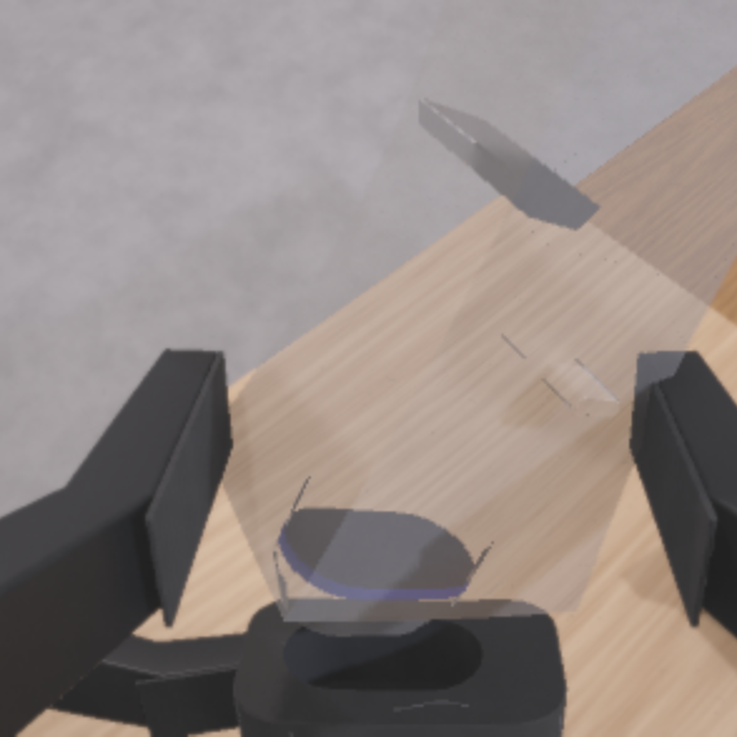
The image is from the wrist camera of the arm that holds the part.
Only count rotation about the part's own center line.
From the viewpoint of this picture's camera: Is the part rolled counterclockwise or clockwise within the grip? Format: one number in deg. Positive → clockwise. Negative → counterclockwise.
-29
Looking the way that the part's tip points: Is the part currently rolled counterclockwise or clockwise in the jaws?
counterclockwise
